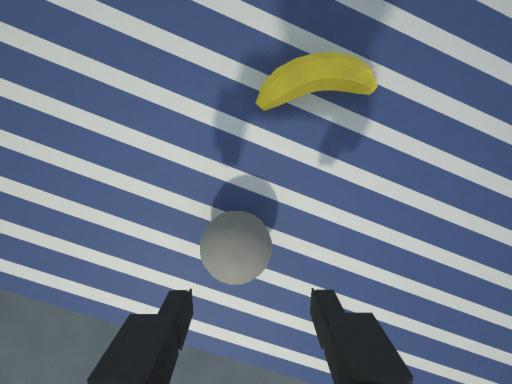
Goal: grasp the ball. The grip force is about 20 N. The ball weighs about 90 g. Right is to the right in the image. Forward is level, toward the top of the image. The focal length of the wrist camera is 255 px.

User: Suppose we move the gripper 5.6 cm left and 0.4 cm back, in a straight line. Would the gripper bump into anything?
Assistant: No.

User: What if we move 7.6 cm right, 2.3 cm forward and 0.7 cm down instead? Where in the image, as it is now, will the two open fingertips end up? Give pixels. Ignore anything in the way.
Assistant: (315, 259) and (430, 259)

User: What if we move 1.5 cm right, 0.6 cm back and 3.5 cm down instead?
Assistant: (223, 276) and (319, 276)
